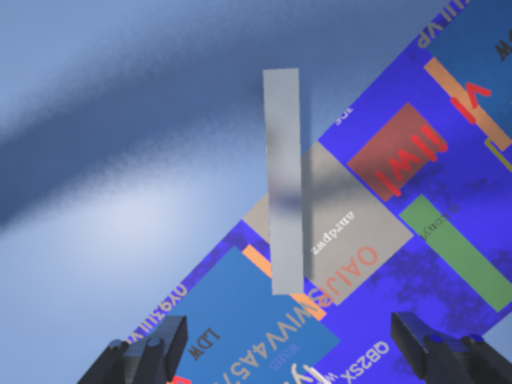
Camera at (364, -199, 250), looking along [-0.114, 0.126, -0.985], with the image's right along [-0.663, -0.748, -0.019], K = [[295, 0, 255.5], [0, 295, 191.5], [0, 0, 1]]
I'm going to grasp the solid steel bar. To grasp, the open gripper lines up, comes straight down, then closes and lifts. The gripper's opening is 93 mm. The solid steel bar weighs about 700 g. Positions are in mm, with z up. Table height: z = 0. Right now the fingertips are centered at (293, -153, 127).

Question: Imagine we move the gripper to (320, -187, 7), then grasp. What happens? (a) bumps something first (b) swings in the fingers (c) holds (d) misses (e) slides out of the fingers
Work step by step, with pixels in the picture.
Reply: Open fingertips: (229, 192) and (340, 189)
Their height above the table: 7 mm
Way in: clear.
The fingers overlap it by 12 mm from their tips.
Width at the pads: 25 mm
Once gripped, the pads press on it head-on.
Weight: about 700 g
Center of mass: (283, 187), 4 mm horizontally from the middle of where it's gripped
The pads can hold that.
Answer: c
